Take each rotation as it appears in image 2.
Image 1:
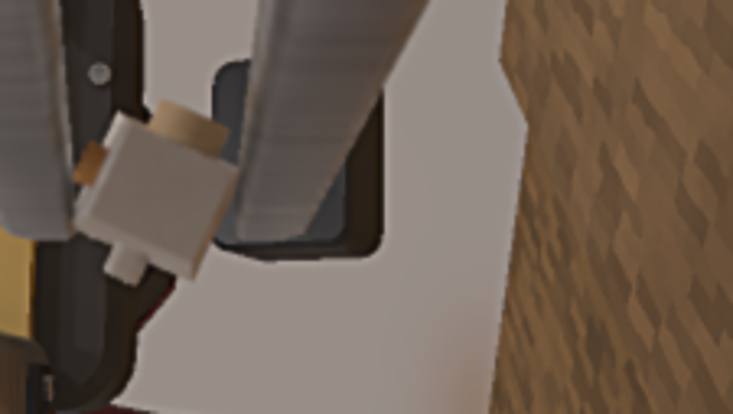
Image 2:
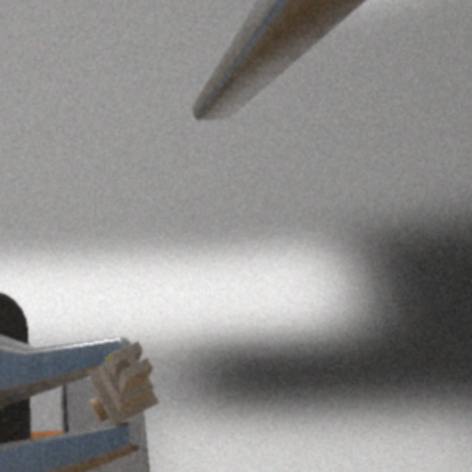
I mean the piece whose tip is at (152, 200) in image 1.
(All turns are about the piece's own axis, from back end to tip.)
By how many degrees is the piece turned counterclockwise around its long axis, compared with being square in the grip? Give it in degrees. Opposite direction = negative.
25

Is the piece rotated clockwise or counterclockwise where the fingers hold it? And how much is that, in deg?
Counterclockwise, 25°
